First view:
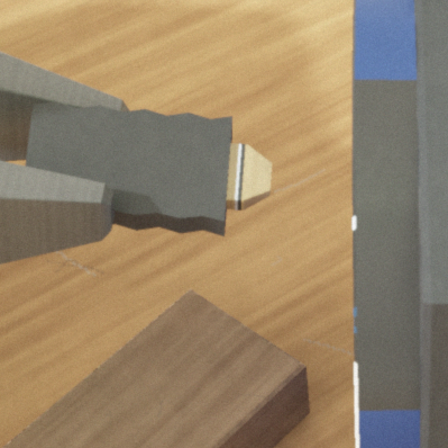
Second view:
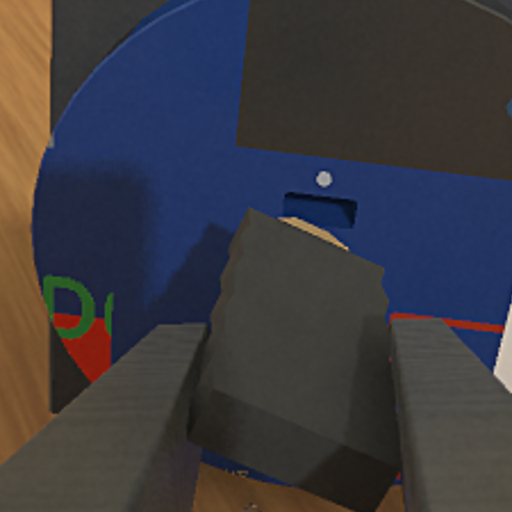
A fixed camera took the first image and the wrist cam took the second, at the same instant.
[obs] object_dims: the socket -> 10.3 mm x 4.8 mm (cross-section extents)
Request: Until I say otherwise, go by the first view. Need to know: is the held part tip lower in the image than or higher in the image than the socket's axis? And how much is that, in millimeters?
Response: higher, 4.8 mm

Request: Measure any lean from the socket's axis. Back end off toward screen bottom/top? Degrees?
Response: Toward screen top, 4°

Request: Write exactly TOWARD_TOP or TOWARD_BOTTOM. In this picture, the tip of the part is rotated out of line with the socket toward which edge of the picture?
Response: TOWARD_BOTTOM

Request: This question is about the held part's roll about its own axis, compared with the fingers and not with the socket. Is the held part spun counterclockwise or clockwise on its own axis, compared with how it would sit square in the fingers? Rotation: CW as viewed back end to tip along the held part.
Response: clockwise

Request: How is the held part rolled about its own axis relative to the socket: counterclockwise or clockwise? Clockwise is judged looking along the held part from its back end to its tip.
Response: clockwise

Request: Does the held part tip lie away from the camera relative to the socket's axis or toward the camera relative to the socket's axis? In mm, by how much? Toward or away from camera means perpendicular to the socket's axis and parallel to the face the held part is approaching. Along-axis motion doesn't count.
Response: toward, 2.5 mm

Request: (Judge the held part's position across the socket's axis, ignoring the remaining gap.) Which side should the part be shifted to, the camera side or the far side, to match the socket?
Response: The far side, 2.5 mm.

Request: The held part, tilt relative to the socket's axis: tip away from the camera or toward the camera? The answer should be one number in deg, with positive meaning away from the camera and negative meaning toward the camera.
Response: 4

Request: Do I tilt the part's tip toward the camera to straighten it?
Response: Yes.
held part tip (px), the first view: (270, 179)
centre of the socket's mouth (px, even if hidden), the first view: (357, 211)
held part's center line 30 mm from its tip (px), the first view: (62, 163)
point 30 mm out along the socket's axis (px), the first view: (155, 212)
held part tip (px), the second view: (308, 231)
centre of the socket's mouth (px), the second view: (319, 210)
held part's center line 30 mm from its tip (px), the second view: (296, 410)
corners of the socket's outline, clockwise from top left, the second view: (284, 191), (358, 200), (353, 229), (281, 220)
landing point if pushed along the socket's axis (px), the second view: (311, 177)
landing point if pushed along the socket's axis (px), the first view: (357, 179)

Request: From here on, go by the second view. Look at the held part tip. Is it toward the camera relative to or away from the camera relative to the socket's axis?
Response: toward

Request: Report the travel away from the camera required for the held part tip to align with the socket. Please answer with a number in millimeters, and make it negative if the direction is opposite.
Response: 5.2
